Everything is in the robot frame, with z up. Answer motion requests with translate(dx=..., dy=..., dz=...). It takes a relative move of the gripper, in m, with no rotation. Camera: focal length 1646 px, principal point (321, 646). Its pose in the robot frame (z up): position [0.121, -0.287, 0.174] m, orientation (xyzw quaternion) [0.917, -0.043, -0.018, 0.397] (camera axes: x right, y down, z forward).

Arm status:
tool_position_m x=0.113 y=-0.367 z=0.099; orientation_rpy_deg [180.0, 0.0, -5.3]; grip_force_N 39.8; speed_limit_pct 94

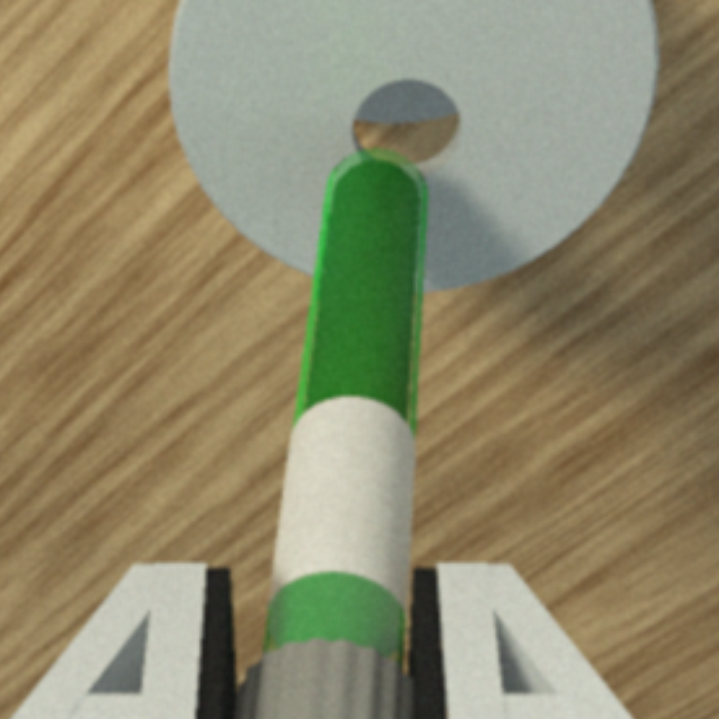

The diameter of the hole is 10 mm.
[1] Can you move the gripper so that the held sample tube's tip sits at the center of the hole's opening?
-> translate(dx=0.003, dy=0.003, dz=-0.005)
